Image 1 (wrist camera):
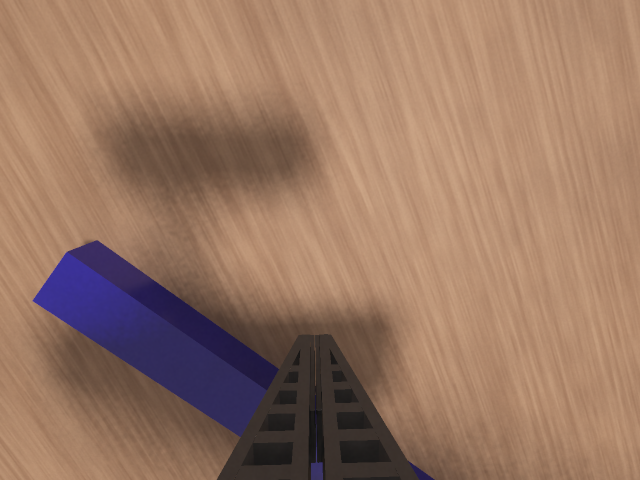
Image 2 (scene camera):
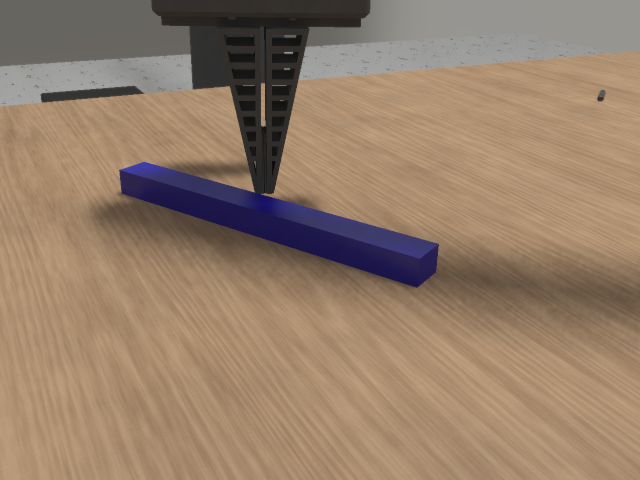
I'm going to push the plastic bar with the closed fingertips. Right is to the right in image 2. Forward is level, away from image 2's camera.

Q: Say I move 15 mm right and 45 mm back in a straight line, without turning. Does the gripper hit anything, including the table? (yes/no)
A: yes
